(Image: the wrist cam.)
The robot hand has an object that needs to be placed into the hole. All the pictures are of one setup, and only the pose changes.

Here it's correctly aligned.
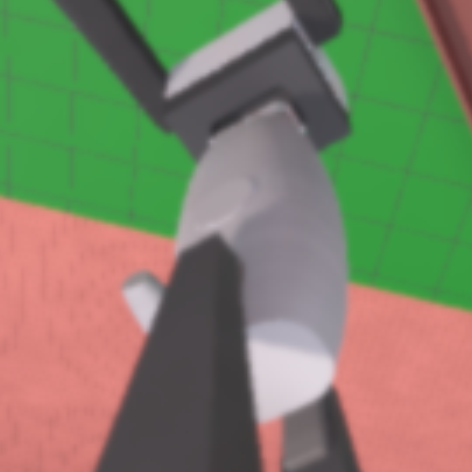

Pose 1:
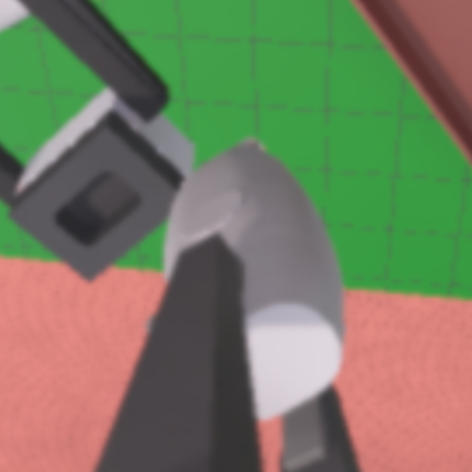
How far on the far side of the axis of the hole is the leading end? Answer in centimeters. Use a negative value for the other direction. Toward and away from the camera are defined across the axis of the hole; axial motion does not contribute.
-1.32
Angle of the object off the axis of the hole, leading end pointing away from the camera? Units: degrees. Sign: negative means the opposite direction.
9
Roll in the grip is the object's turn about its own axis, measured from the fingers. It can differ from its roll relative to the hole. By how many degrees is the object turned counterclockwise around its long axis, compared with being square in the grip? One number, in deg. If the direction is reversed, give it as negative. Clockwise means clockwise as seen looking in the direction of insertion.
0
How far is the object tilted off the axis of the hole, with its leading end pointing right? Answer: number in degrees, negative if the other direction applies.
-4

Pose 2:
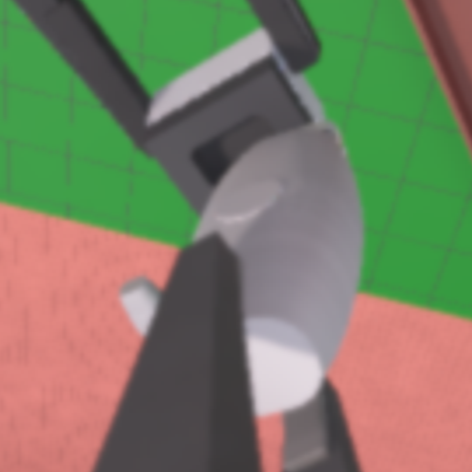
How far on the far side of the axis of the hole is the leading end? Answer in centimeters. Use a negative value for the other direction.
-0.30
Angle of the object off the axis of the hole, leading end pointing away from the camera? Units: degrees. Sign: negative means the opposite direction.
3
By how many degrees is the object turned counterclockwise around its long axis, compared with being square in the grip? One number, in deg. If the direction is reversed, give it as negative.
-8
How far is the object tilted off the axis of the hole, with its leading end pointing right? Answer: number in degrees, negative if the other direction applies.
8

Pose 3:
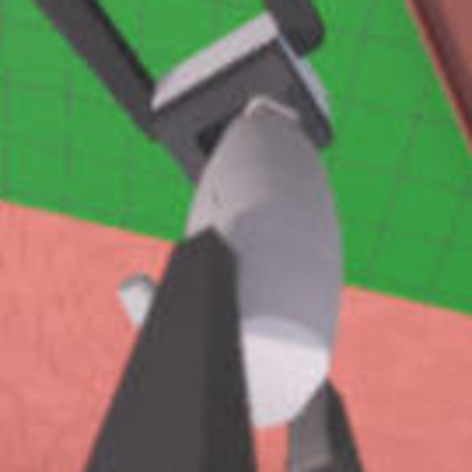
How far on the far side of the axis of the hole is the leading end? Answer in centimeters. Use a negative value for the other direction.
-0.35
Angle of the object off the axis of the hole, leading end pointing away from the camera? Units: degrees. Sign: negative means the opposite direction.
0
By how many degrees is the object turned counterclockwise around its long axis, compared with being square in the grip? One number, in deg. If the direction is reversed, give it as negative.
30
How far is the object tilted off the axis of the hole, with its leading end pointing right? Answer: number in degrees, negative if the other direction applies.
0
